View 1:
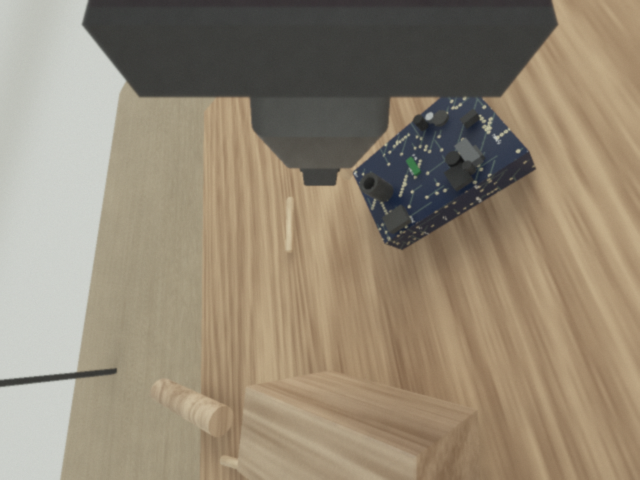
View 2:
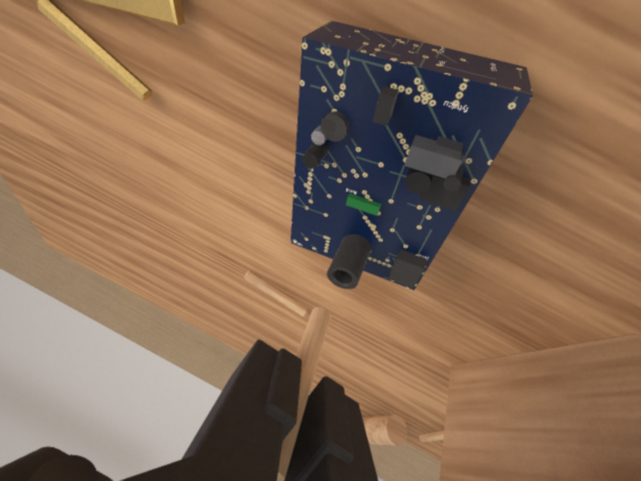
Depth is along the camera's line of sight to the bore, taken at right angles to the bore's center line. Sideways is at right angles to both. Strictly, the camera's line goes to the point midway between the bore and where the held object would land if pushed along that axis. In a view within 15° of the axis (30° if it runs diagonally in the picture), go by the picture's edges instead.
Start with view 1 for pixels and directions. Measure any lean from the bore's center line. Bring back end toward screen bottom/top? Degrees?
Toward screen bottom, 8.0°
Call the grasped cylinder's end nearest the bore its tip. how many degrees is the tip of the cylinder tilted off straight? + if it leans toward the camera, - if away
-11.0°
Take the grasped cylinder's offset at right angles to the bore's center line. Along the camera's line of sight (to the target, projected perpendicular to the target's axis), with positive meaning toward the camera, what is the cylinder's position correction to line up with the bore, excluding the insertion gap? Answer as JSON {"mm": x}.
{"mm": 3}
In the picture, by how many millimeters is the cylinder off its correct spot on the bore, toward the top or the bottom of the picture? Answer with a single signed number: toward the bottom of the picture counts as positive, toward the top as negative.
+2 mm
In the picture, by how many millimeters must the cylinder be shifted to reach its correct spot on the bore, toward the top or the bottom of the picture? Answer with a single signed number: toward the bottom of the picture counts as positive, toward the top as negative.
-2 mm
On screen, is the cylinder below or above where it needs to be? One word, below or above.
below
